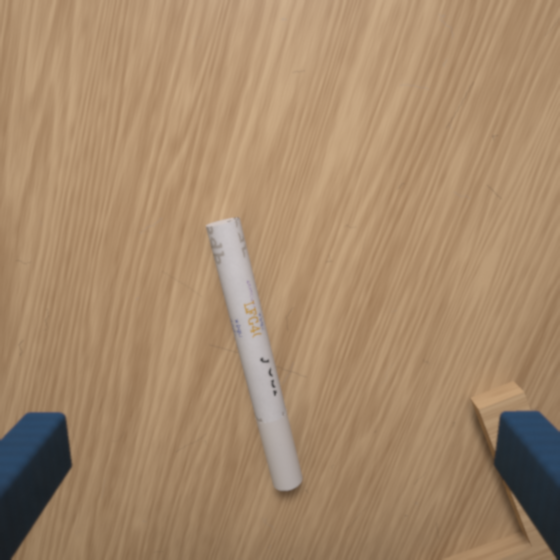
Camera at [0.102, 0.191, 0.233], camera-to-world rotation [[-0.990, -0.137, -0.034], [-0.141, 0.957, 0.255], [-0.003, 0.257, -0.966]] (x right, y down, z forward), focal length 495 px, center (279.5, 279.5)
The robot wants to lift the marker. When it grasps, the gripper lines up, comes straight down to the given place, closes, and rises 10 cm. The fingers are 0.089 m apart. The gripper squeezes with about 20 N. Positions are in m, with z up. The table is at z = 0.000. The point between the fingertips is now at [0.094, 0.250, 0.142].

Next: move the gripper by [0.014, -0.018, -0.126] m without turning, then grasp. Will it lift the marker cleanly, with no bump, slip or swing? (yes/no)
no
